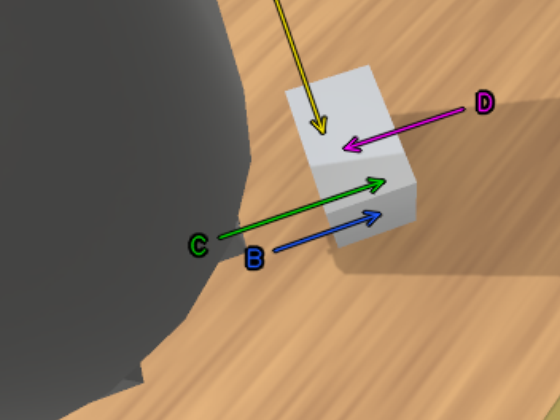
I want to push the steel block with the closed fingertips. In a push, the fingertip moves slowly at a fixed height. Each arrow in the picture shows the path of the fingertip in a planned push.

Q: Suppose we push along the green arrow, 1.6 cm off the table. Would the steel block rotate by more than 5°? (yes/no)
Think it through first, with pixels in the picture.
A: The push goes from [219, 237] to [382, 181].
In the picture, it goes mostly right.
The center of mass is at [353, 159].
The push's line passes below the center of mass.
Pushing right, below the center of mass, turns it counterclockwise.
Answer: yes
